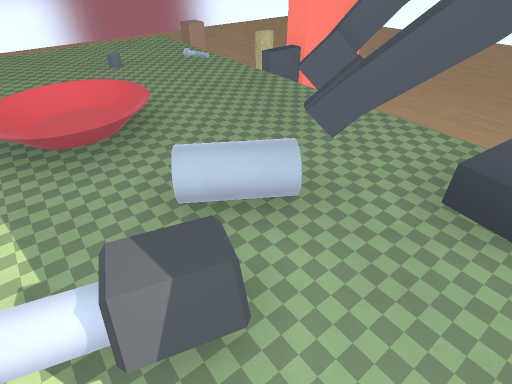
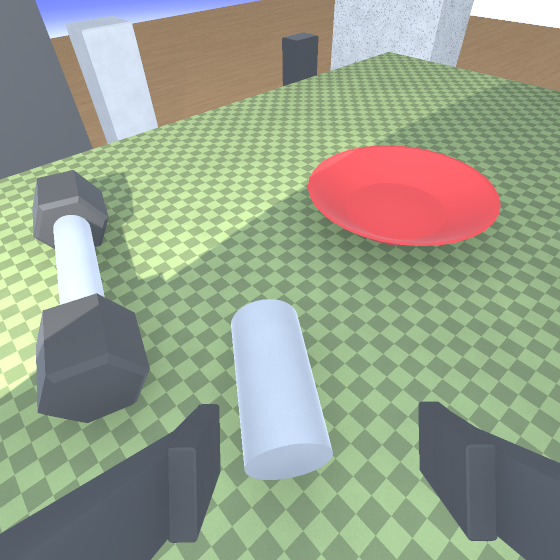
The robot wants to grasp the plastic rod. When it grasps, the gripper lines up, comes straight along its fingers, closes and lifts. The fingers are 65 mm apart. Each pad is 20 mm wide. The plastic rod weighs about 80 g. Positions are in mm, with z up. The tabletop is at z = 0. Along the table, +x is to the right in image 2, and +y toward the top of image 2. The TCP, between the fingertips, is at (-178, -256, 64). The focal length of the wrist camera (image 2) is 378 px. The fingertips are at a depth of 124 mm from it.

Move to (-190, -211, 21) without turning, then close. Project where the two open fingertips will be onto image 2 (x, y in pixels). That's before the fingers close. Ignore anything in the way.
(218, 383) and (349, 381)

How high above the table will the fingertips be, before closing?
21 mm

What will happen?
It's held firmly, and lifts cleanly.

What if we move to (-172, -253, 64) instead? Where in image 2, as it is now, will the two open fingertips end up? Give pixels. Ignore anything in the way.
(240, 428) and (435, 426)

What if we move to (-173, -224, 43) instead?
(247, 383) and (399, 381)
